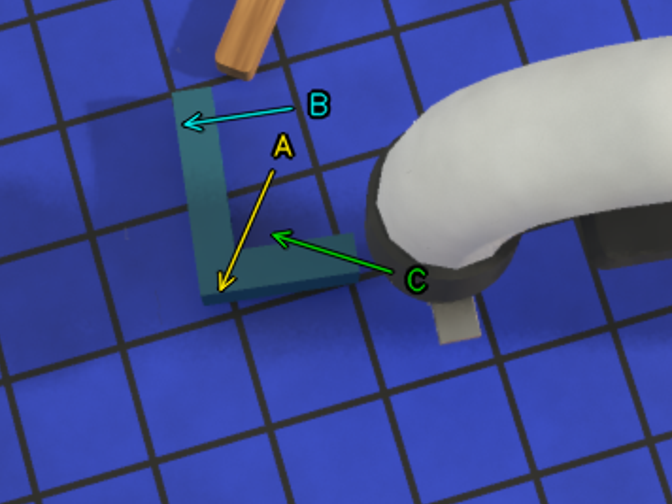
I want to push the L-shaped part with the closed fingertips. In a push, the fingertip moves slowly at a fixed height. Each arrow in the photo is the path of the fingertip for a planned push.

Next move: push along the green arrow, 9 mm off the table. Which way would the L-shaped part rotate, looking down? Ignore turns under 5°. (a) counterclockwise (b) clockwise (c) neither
c

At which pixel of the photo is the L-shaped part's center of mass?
(239, 221)

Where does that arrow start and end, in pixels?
From (391, 271) to (273, 235)
